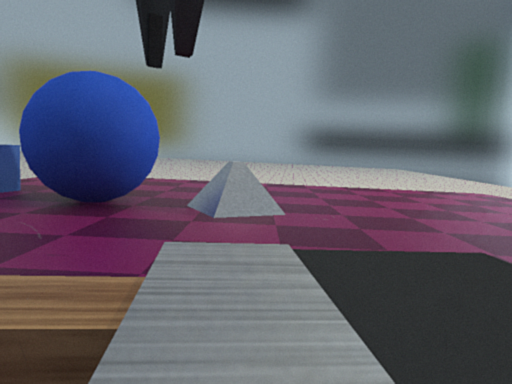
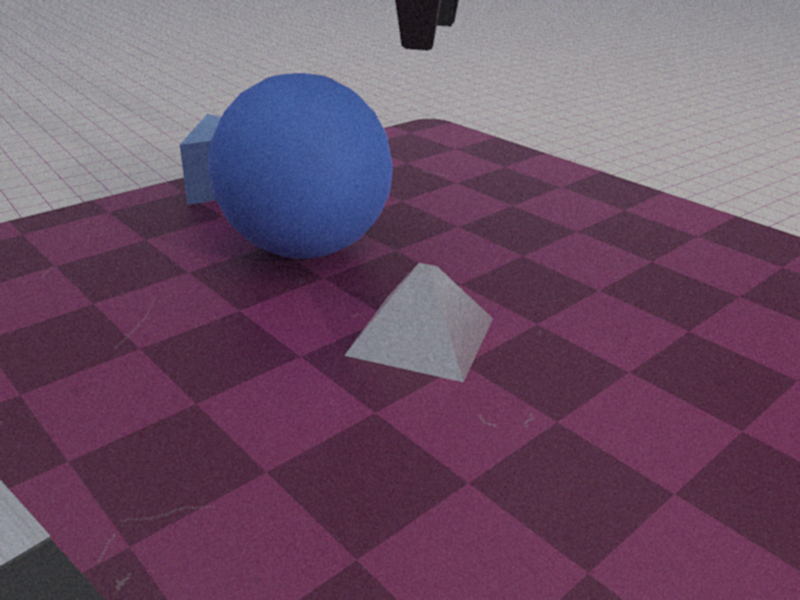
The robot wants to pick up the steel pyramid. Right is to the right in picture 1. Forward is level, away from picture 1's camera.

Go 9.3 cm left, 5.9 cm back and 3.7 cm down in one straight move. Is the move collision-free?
No
